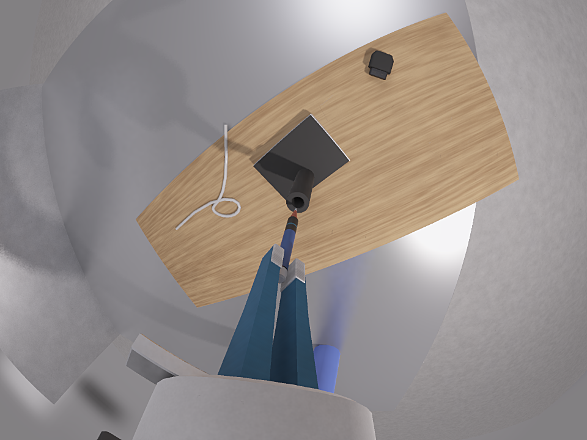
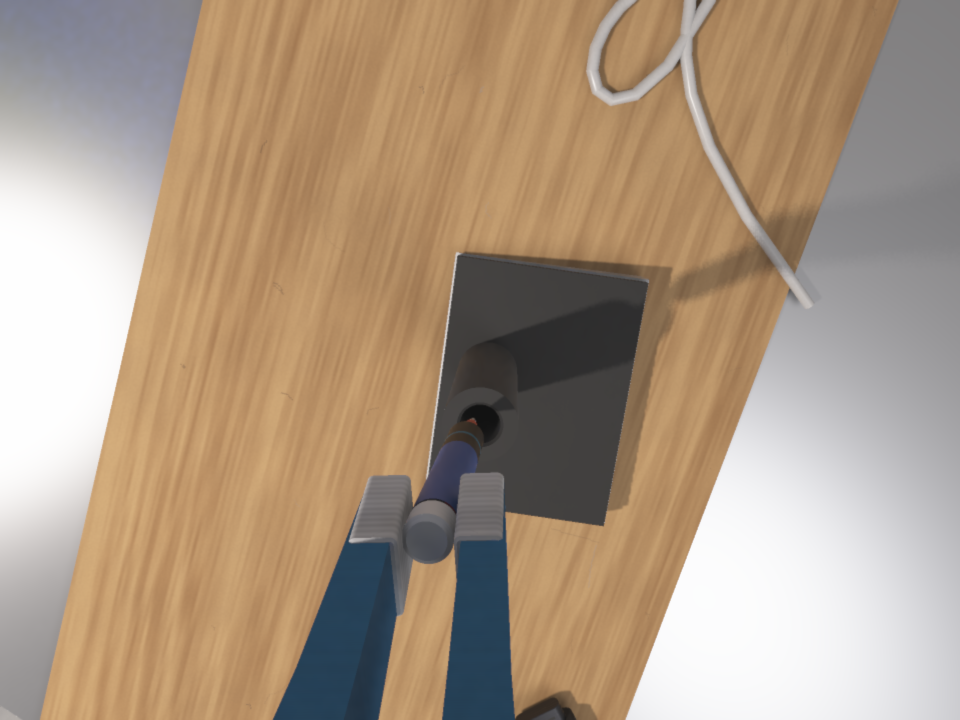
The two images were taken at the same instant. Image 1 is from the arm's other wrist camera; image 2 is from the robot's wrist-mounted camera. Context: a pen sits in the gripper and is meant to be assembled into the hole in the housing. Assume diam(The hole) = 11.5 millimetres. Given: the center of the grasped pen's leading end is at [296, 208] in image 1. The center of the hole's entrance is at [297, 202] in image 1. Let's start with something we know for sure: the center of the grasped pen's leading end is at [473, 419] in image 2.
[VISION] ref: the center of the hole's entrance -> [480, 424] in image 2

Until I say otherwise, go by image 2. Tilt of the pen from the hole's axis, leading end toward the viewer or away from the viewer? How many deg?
Away, 2 degrees

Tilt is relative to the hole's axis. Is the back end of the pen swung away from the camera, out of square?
No

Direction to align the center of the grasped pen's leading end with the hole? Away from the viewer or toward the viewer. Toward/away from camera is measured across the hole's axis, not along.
Away

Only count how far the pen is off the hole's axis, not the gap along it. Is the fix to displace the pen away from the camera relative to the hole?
Yes

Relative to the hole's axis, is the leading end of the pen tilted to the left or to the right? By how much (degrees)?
Right, 3 degrees
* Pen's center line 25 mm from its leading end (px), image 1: [292, 224]
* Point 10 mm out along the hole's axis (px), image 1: [296, 207]
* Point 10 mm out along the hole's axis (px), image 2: [478, 435]
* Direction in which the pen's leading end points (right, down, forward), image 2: [0.09, -0.17, 0.98]
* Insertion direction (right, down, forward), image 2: [0.05, -0.20, 0.98]
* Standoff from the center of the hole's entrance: 5.4 mm
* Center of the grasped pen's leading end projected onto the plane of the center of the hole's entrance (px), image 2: [474, 414]
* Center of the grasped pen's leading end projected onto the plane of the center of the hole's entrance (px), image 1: [296, 206]

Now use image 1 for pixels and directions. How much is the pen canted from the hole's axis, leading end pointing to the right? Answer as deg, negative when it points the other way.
-1

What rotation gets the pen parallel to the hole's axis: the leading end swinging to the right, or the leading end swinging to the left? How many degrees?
Right, 1 degree
